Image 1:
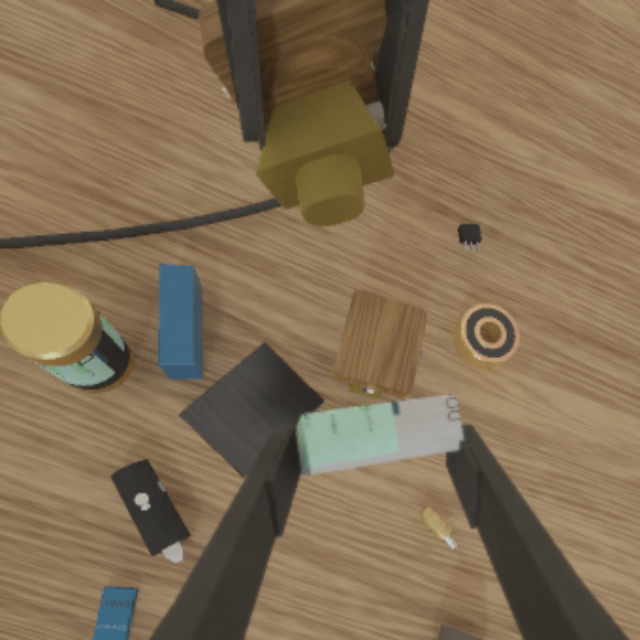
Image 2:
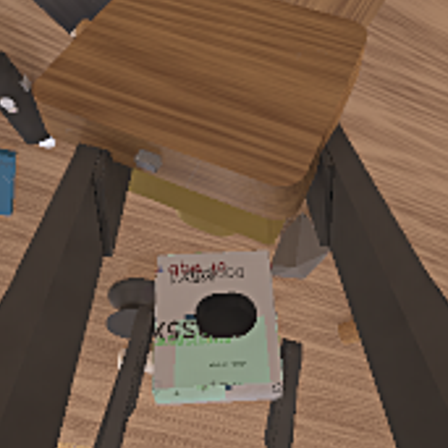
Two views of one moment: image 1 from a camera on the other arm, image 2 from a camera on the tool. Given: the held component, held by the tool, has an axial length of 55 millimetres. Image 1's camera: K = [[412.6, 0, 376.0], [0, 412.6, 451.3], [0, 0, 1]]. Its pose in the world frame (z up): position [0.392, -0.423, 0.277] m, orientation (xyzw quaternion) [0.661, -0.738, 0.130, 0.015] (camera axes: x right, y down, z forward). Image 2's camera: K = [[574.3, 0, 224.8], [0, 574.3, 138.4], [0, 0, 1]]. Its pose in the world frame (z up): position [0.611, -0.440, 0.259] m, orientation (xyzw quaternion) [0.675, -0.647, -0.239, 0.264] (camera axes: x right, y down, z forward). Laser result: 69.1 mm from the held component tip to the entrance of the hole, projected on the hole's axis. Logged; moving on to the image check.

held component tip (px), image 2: (213, 208)
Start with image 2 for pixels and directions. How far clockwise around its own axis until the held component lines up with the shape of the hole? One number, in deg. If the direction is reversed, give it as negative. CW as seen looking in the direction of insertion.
-27.2
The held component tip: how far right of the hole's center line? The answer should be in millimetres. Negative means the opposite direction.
-2.5
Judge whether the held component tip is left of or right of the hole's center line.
left
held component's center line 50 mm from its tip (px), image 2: (207, 75)
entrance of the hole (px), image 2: (225, 314)
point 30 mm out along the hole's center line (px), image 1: (359, 327)
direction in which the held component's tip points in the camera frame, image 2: [0.01, 0.64, 0.77]
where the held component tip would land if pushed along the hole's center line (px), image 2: (219, 317)
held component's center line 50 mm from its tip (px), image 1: (310, 63)
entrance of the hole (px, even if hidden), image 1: (374, 415)
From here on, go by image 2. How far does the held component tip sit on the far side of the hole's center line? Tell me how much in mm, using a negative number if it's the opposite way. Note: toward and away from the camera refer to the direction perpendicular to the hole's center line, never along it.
-1.0
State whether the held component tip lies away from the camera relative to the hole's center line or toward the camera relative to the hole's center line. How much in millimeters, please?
toward, 1.0 mm
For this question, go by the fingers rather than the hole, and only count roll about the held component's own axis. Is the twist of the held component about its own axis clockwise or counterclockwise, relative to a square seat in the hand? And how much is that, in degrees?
clockwise, 27.2°
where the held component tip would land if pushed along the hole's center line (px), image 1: (367, 415)
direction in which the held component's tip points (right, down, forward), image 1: [0.15, 0.99, 0.01]
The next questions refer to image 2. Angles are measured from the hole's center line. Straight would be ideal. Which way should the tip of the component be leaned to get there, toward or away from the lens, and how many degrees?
Toward the lens, 1.7°
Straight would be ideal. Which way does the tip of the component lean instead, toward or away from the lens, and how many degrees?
Away from the lens, 1.7°
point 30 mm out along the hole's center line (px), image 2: (224, 274)
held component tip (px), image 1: (333, 212)
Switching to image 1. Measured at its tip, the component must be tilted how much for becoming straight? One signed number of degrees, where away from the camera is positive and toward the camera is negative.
-1.6°
